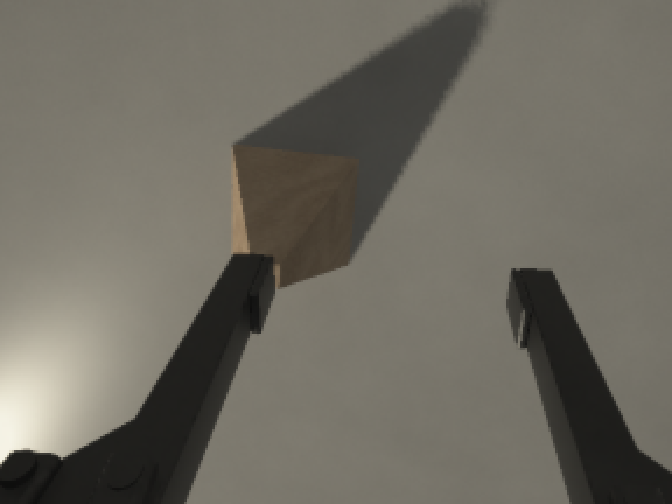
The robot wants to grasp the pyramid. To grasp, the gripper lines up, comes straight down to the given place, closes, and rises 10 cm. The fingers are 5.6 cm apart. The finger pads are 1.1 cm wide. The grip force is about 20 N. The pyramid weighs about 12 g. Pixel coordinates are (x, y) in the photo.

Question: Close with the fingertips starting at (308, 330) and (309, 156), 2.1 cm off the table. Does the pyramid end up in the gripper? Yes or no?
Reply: Yes
